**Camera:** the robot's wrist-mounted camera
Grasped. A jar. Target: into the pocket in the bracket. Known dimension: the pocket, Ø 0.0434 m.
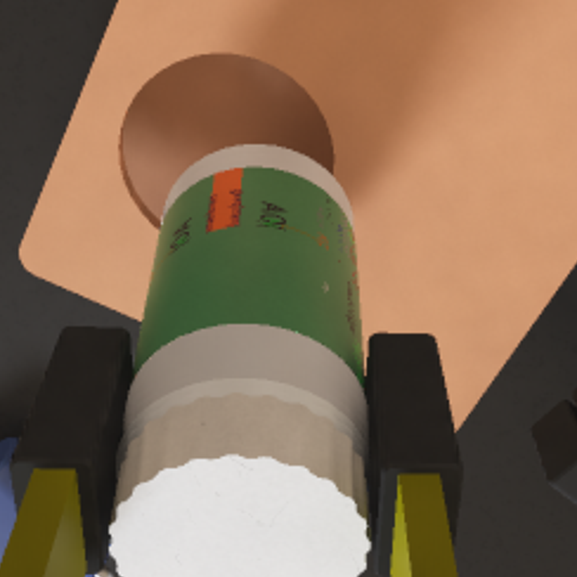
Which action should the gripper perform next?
Tilt the jar's tail end 4° left and 7° closer to the camera, pivoting on its leading end. Move the jar 9.2 mm left and 7.7 mm closer to the camera. Then slide it straight in.
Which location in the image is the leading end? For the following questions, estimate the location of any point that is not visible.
(259, 224)
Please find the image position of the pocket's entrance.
(226, 160)
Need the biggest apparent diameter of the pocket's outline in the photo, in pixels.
218 px
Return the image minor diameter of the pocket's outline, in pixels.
200 px
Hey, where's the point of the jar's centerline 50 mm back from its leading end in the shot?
(249, 389)
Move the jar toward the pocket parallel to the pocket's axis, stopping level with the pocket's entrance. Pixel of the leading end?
(262, 205)
